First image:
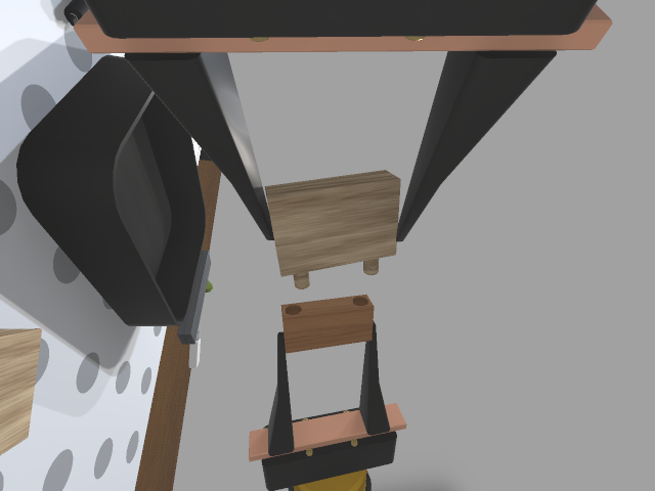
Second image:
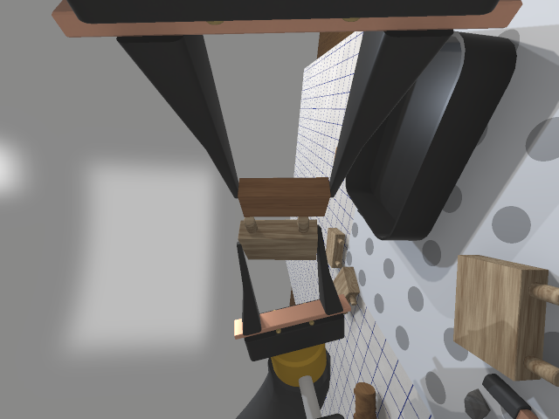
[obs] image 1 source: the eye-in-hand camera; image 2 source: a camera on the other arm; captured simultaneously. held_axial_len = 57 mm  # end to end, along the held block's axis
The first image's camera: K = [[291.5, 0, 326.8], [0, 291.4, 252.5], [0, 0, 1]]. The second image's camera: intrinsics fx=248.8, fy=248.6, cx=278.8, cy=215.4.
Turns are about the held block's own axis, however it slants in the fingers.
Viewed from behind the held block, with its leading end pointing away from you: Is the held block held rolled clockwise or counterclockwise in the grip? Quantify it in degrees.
15° counterclockwise
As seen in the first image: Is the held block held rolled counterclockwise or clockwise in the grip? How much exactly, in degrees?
15° counterclockwise
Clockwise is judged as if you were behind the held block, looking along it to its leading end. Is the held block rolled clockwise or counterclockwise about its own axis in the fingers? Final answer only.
counterclockwise
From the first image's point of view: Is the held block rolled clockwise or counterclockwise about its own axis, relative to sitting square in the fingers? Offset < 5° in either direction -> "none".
counterclockwise
